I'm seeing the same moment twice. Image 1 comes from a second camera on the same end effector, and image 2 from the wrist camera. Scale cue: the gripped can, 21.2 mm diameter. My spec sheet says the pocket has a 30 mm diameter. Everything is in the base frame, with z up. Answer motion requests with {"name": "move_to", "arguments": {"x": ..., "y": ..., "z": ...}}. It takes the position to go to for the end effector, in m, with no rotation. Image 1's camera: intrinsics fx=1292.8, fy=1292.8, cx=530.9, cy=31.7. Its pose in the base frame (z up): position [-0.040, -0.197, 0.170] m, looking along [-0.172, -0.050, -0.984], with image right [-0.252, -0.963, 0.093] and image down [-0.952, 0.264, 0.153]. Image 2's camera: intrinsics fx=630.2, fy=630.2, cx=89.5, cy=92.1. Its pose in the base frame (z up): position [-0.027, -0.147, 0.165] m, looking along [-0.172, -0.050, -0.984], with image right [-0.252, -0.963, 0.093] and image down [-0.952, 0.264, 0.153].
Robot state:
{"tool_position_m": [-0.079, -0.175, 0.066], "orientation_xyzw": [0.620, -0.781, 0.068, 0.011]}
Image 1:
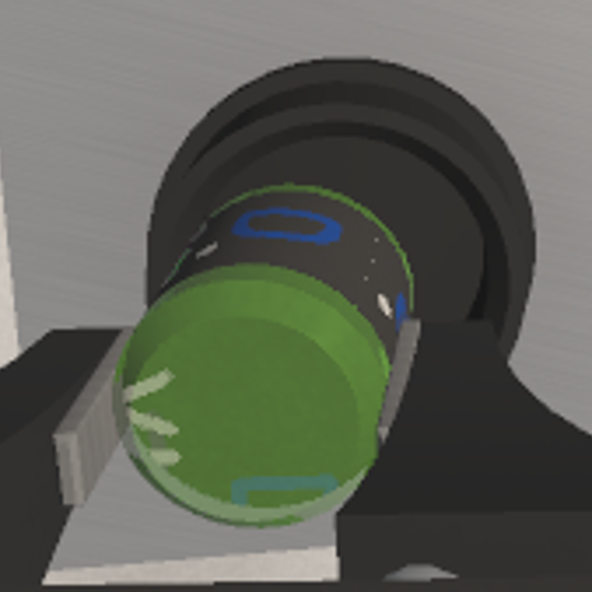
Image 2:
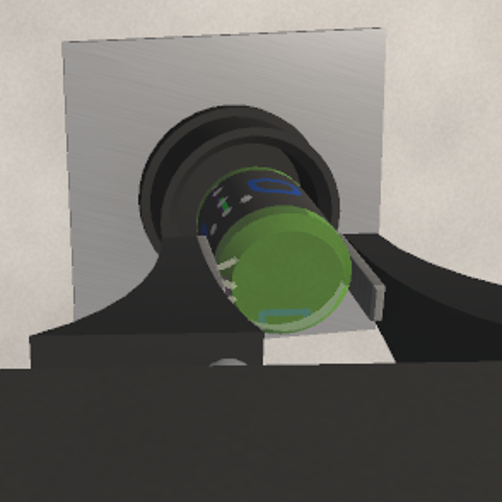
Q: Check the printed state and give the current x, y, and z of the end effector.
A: [-0.079, -0.175, 0.066]
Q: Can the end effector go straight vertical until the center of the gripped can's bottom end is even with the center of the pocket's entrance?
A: {"name": "move_to", "arguments": {"x": -0.079, "y": -0.175, "z": 0.058}}
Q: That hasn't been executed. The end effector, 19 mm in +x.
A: {"name": "move_to", "arguments": {"x": -0.060, "y": -0.175, "z": 0.066}}
